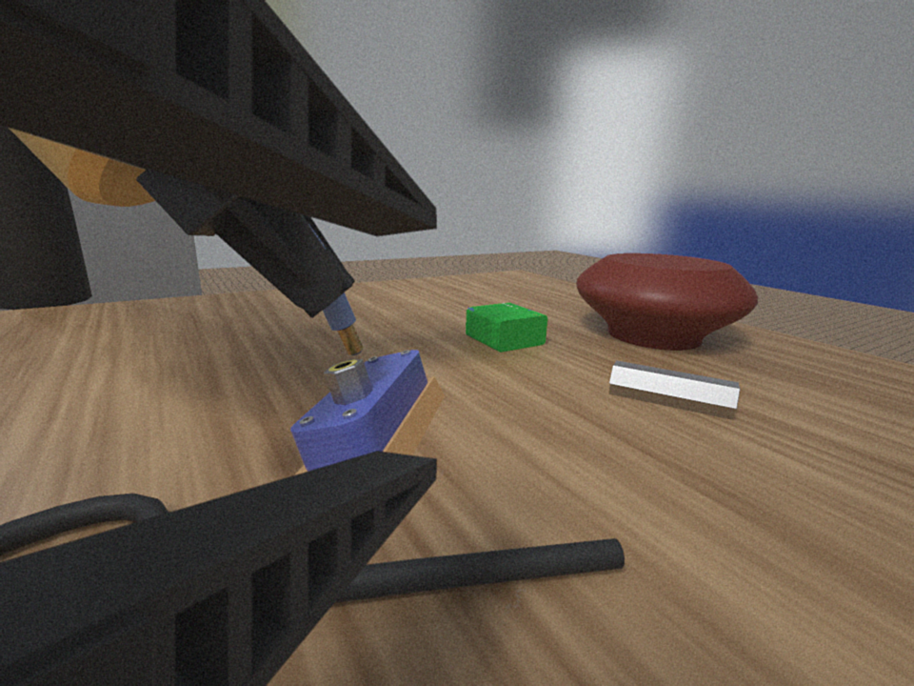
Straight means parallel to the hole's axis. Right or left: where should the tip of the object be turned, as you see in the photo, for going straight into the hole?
left
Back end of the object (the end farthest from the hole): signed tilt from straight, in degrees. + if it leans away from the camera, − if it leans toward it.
-11°
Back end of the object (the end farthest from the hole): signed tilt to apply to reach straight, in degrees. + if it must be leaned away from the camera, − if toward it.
11°
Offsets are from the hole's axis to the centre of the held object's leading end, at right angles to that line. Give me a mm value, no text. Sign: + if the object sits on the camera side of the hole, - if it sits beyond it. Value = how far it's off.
-8
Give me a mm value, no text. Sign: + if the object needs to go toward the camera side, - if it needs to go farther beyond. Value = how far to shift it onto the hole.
8
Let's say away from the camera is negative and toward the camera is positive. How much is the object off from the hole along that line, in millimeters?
-8 mm
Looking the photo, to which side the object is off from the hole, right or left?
Right
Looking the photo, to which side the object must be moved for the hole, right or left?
Left
